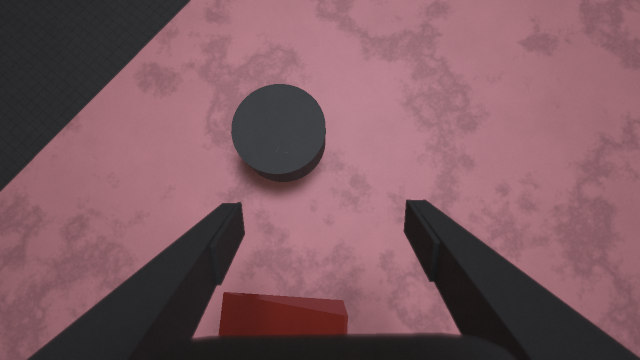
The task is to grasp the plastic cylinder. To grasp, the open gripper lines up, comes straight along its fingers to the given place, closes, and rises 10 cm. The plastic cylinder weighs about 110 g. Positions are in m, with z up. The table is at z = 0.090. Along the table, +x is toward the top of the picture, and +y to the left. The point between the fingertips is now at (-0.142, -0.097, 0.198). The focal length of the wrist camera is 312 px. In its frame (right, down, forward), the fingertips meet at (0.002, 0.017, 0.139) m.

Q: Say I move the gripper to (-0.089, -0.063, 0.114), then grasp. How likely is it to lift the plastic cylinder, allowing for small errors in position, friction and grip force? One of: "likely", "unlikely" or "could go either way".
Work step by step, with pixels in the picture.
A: Open fingertips: (230, 154) and (326, 152)
Their height above the table: 0.024 m
Way in: clear.
The fingers overlap it by 0.013 m from their tips.
Width at the pads: 0.064 m
Once gripped, the pads press on it about 20° from head-on.
Weight: about 110 g
Center of mass: (281, 134)
The pads can hold that.
Answer: likely
